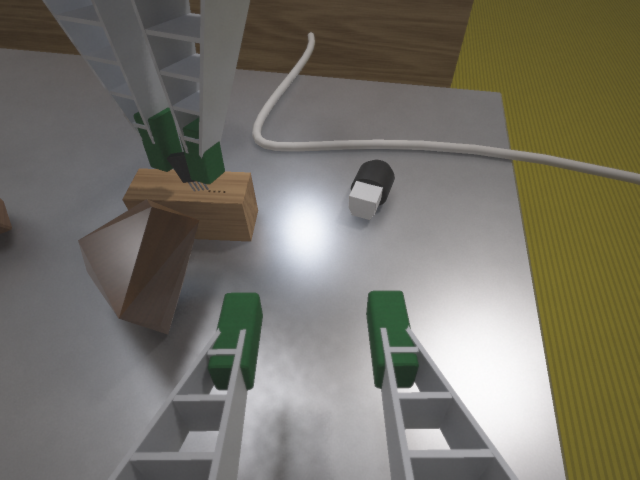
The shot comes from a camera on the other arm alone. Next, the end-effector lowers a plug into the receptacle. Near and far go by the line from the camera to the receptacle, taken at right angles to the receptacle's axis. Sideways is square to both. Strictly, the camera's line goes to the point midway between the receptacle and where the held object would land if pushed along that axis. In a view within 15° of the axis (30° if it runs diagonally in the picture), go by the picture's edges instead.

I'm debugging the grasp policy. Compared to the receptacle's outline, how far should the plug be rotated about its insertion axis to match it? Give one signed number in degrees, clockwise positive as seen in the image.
-8°
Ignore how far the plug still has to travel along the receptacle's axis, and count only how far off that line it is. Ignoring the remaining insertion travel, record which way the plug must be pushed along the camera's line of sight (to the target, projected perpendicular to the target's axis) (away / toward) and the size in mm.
Away, 4.1 mm
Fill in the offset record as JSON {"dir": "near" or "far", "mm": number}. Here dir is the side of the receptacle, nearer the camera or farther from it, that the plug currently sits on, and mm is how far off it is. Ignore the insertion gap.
{"dir": "near", "mm": 4.1}
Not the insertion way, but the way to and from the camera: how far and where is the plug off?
4.1 mm too close to the camera
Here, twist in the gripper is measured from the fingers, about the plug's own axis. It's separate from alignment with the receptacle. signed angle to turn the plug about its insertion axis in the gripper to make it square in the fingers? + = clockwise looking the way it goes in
+13°
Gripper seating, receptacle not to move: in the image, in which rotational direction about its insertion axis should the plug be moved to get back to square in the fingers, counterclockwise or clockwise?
Clockwise
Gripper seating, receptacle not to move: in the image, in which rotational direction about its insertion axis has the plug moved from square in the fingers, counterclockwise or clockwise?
Counterclockwise
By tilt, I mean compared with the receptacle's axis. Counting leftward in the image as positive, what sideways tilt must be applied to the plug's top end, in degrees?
-13°
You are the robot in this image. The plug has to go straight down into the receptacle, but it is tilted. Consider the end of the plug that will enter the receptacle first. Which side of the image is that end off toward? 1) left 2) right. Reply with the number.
2
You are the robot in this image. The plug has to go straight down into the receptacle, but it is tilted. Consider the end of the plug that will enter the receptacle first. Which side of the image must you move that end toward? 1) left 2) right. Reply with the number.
1
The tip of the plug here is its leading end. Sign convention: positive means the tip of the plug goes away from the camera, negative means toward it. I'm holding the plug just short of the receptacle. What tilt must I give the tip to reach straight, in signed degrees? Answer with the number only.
12
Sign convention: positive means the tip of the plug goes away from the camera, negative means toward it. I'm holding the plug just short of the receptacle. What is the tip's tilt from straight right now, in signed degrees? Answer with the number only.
-12
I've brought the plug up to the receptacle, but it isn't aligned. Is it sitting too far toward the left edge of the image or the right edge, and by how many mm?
The left edge, 6.8 mm
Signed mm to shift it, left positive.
-6.8 mm
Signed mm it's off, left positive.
6.8 mm
